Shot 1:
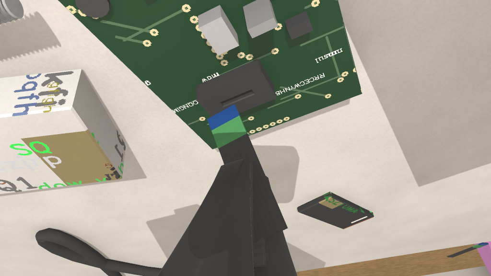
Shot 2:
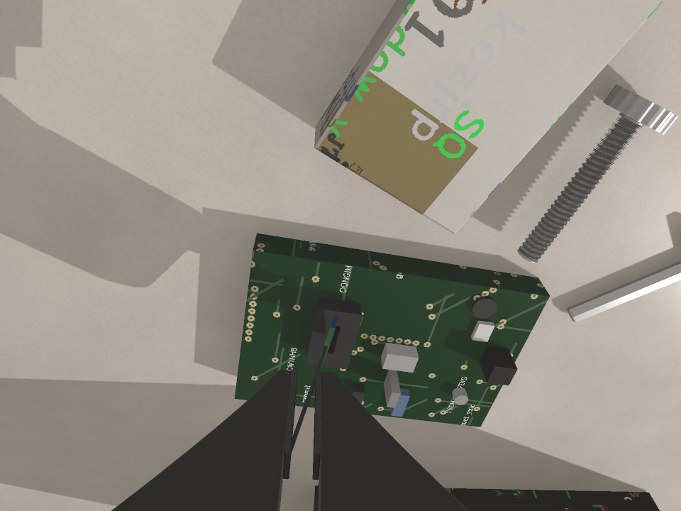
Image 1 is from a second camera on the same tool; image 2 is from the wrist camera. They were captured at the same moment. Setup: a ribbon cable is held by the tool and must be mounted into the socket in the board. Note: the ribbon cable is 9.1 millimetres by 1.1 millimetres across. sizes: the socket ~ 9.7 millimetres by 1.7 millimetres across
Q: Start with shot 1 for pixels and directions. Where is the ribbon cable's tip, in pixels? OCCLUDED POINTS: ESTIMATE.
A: (221,112)
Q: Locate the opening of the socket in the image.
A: (237,98)
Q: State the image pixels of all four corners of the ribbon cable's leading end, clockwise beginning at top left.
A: (207,119), (234,104), (235,105), (208,120)
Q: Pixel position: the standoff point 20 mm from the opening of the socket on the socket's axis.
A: (245,157)
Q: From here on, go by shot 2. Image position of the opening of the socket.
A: (332,340)
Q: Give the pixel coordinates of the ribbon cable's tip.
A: (333,327)
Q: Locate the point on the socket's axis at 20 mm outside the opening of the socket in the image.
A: (334,398)
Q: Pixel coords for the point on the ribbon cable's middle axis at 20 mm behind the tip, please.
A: (311,390)
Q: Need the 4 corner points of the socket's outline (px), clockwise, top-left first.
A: (333,326), (339,327), (332,353), (326,353)
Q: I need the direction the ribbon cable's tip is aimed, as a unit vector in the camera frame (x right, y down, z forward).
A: [0.24, -0.60, 0.76]
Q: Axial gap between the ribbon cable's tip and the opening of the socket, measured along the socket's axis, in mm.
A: 1.7 mm
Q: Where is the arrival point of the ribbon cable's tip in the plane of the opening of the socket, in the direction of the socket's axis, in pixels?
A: (332,323)
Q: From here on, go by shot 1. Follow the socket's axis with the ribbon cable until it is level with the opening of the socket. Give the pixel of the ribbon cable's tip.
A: (221,108)
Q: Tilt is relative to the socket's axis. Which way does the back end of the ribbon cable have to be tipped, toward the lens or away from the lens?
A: Toward the lens
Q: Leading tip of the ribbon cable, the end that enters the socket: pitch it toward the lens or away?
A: Away
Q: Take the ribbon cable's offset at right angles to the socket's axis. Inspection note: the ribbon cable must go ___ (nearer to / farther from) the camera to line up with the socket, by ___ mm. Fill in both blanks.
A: Nearer to, 3.2 mm
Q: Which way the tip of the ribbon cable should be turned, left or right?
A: It should be turned to the right.
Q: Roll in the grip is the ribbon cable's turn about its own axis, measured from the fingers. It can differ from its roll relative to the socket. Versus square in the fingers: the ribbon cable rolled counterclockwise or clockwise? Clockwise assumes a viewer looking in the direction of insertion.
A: clockwise
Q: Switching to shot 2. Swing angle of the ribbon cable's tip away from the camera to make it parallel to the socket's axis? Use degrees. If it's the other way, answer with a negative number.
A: +6
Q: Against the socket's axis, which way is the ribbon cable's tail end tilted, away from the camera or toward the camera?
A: away
